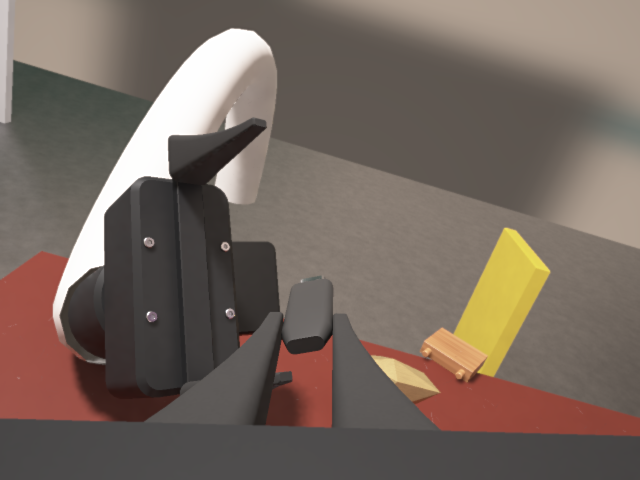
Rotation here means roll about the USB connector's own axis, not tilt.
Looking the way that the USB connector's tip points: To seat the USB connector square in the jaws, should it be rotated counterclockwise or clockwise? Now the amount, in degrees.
clockwise, 12°
